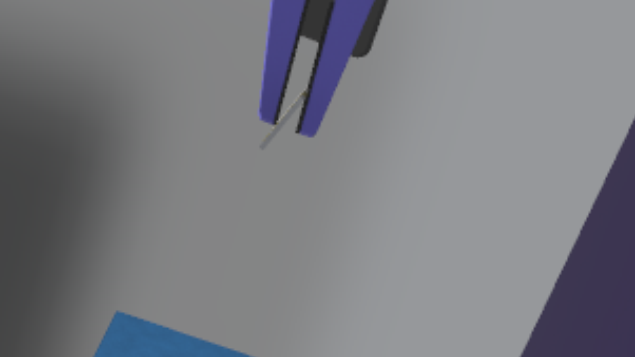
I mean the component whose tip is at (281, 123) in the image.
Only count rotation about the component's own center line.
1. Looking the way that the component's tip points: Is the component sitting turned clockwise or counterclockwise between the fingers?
counterclockwise
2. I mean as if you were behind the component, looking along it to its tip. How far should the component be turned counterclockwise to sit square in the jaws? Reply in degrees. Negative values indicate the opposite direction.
-24
